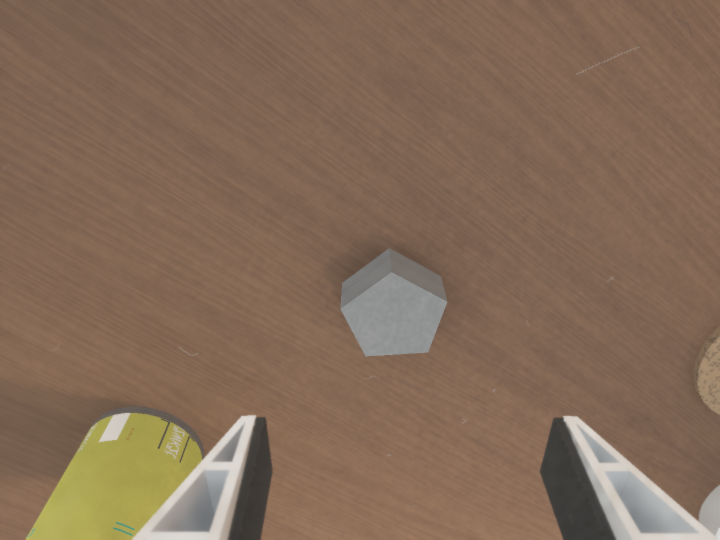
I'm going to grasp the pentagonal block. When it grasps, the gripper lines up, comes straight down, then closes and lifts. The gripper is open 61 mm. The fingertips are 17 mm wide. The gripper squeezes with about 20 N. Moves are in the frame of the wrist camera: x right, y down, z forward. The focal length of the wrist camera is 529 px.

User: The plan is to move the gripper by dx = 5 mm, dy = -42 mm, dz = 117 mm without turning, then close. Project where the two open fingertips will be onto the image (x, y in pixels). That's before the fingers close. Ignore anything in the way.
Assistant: (327, 262) and (464, 262)

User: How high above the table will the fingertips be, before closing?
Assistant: 9 mm

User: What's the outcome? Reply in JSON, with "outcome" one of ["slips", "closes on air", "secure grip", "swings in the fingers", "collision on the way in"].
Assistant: {"outcome": "slips"}
